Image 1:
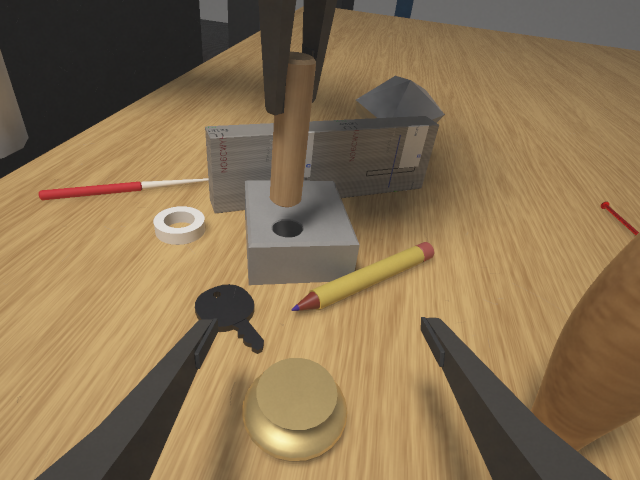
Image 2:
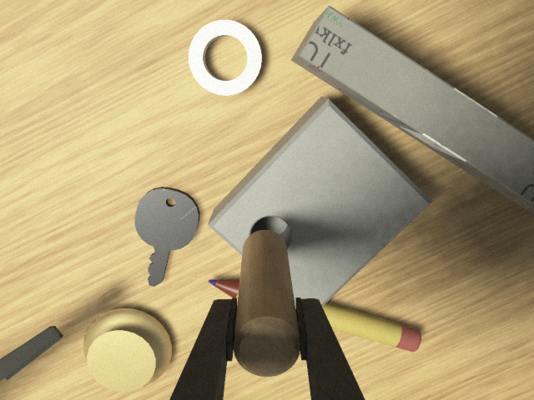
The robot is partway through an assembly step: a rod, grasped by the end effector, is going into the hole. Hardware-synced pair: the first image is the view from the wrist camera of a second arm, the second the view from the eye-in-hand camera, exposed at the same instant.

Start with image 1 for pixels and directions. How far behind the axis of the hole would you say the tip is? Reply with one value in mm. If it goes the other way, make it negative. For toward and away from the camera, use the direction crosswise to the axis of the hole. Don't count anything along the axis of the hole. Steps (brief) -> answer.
Image 1: tip at (285, 200), hole at (287, 227)
Image 2: tip at (264, 249), hole at (270, 236)
Let g be the gap along the axis, d the offset away from image 1's camera, and s the offset to the right in image 1
s ≈ -1.9 mm
In image 1 it looks 13.5 mm out along the axis: 0.82 g + 0.57 d = 13.5
In image 2 it looks -2.3 mm across the axis (right is positive): 0.81 d + 0.59 s = -2.3
Solving: g = 17.5 mm, d = -1.5 mm
Answer: -1.5
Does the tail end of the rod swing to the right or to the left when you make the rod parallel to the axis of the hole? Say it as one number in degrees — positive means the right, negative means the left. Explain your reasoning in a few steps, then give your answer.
Tip at (285, 200)
50 mm back along its center line: (293, 99)
If it were straight, that would be at (291, 99)
The difference has a component of 2.1 px to the right
At about 2.37 px/mm, that's 2.1 / 2.37 = 0.9 mm
Its tail end leans asin(0.9 / 50) = 1° that way, so its tip points to the left
Answer: -1
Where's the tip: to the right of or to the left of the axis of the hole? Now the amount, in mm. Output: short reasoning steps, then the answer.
Tip at (285, 200), hole at (287, 227)
Gap along the axis ≈ 17.6 mm
Pushed straight in, it lands at (283, 229)
Its miss has a component of 3.7 px to the left
Scale that way ≈ 1.92 px/mm
Offset = 3.7 / 1.92 = 1.9 mm
Answer: 1.9 mm left
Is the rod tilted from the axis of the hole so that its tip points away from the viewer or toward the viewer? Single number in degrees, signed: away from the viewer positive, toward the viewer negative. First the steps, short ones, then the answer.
Tip at (285, 200)
50 mm back along its center line: (293, 99)
If it were straight, that would be at (291, 99)
The difference has a component of 0.2 px toward the viewer
At about 0.77 px/mm, that's 0.2 / 0.77 = 0.3 mm
Its tail end leans asin(0.3 / 50) = 0° that way
Answer: 0
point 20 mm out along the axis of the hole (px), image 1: (289, 194)
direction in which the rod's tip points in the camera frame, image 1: [-0.12, 0.80, 0.59]
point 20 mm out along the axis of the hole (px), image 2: (271, 253)
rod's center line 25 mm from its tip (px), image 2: (265, 277)
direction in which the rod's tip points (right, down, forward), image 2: [-0.01, -0.25, 0.97]
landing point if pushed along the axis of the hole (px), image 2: (264, 234)
